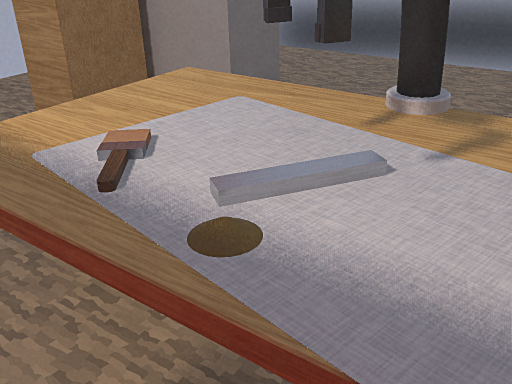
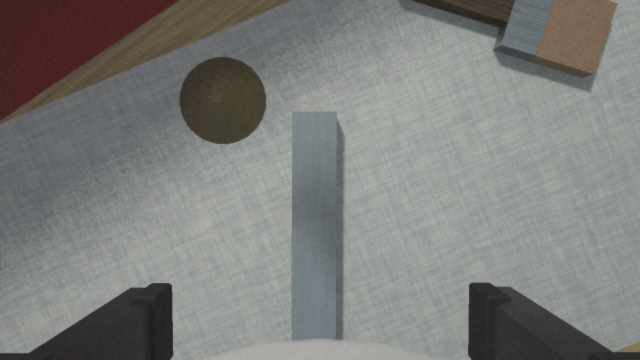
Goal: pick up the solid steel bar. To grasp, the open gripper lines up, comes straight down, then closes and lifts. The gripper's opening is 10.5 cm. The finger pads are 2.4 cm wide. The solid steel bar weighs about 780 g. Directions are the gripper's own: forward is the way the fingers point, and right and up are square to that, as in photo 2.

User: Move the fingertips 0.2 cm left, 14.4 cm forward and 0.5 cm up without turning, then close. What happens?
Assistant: It's held firmly, and lifts cleanly.

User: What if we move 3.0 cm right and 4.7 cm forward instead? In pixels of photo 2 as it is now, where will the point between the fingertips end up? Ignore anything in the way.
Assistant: (382, 280)

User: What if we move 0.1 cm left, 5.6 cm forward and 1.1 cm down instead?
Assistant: (318, 296)
